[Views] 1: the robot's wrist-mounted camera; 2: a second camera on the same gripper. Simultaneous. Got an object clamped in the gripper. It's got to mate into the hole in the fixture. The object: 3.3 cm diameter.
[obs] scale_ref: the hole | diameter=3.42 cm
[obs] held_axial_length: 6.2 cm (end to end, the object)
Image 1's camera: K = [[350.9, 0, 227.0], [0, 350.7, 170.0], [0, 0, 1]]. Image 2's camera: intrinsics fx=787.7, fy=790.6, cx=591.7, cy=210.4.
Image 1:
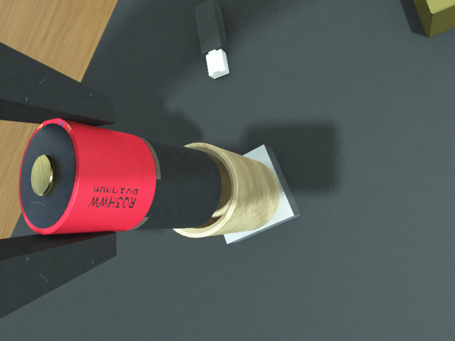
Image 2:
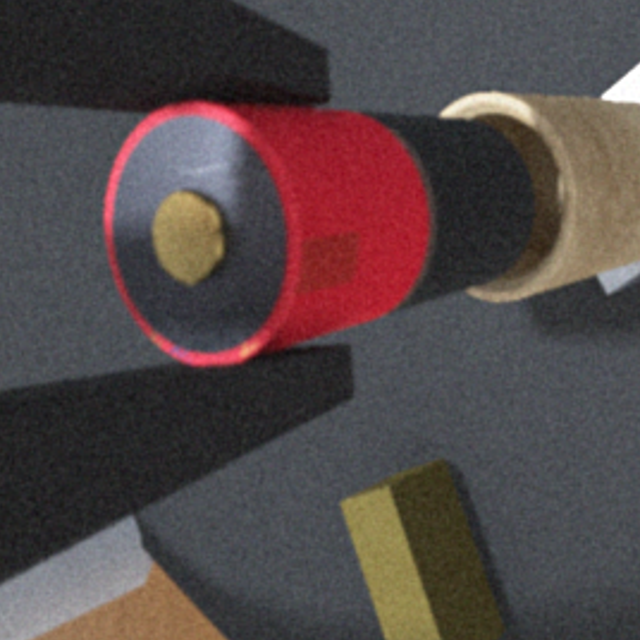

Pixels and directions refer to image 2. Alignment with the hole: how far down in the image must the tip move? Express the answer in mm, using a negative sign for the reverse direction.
-0.2
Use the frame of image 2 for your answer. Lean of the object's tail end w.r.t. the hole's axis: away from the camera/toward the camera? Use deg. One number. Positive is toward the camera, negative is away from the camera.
10
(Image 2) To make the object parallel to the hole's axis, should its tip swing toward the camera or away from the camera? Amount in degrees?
Toward, 10°
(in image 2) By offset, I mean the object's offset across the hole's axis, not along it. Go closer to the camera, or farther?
Closer.
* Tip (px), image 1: [190, 188]
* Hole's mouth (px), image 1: [194, 189]
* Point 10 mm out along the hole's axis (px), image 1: [181, 188]
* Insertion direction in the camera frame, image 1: [0.44, 0.10, 0.89]
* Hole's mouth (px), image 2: [487, 198]
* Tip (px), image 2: [460, 203]
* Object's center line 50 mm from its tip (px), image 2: [262, 227]
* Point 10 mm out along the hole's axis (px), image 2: [453, 202]
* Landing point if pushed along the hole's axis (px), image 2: [480, 200]
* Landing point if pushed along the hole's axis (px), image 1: [198, 189]
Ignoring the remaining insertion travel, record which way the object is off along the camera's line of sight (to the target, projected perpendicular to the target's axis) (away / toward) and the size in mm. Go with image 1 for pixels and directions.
Toward, 1.9 mm
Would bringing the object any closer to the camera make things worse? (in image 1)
Yes
